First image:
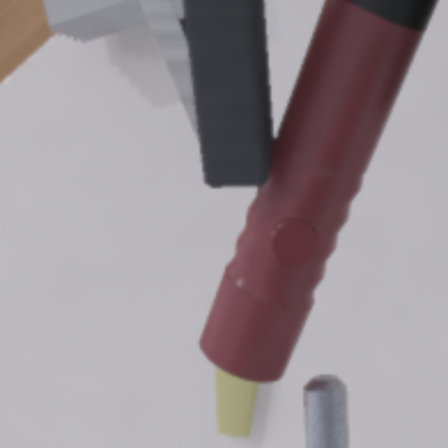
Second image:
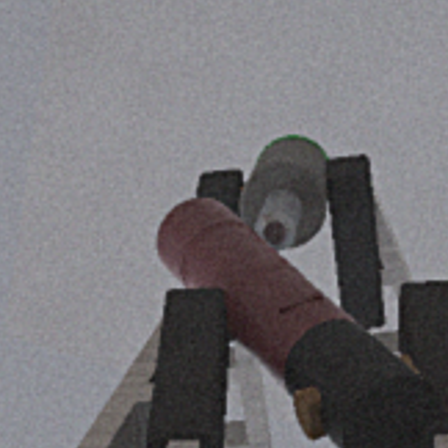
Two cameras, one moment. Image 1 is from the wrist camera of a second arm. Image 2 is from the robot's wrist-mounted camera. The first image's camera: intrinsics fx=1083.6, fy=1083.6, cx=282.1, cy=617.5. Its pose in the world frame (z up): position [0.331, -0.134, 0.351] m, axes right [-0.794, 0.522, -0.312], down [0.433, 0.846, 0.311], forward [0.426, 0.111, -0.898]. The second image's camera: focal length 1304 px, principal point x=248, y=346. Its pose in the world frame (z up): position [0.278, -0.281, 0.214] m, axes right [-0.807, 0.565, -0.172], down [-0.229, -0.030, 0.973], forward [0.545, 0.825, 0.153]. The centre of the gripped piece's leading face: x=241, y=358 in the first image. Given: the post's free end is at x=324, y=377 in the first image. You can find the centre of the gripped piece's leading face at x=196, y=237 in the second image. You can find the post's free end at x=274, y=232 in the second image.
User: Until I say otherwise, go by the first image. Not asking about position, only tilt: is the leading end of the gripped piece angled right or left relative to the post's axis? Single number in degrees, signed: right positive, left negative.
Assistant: -24

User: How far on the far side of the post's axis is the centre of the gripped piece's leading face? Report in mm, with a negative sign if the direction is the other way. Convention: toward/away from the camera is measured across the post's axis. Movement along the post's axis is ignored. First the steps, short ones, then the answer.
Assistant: Leading end at x=241, y=358, post at x=324, y=377
Gap along the axis ≈ 2.5 mm
Pushed straight on, it lands at x=242, y=380
Its miss has a component of 2.4 px farther from the camera
Scale that way ≈ 1.85 px/mm
Offset = 2.4 / 1.85 = 1.3 mm
Answer: 1.3

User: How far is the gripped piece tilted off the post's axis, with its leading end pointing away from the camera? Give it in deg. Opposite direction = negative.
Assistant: 15

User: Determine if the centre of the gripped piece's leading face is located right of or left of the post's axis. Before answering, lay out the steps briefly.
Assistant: Leading end at x=241, y=358, post at x=324, y=377
Gap along the axis ≈ 2.5 mm
Pushed straight on, it lands at x=242, y=380
Its miss has a component of 81.7 px left
Scale that way ≈ 8.38 px/mm
Offset = 81.7 / 8.38 = 9.7 mm
Answer: Left
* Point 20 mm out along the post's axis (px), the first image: x=317, y=197
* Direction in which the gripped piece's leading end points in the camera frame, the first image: [-0.36, 0.72, 0.59]
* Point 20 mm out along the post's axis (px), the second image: x=265, y=263
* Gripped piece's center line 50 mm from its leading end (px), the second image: x=377, y=410
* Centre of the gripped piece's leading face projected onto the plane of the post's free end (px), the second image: x=198, y=233

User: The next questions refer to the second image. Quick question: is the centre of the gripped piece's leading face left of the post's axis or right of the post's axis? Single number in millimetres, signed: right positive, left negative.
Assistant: -9.8

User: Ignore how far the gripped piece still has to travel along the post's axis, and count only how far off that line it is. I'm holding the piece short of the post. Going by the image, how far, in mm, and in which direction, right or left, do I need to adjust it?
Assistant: 9.8 mm, right
